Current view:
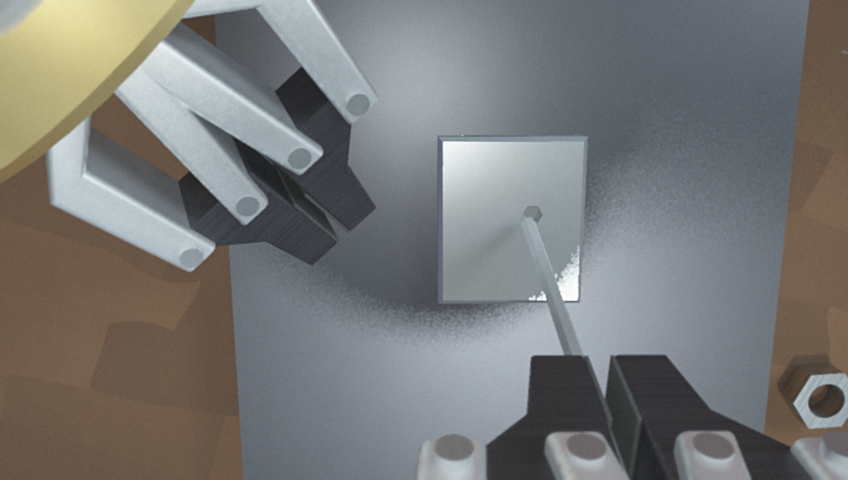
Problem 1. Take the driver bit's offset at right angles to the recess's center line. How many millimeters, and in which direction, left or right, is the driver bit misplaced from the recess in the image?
1.5 mm, left
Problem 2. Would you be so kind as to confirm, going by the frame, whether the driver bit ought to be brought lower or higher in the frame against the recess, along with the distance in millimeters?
Higher, 1.4 mm
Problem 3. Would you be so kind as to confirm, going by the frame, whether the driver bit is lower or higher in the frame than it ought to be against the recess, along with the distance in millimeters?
Lower, 1.4 mm
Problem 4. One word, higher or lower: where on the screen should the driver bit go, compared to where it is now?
higher
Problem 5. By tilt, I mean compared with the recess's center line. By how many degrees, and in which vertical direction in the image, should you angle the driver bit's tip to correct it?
13° down
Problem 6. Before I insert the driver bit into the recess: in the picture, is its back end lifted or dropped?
Dropped
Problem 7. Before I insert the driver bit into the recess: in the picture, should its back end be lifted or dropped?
Lifted
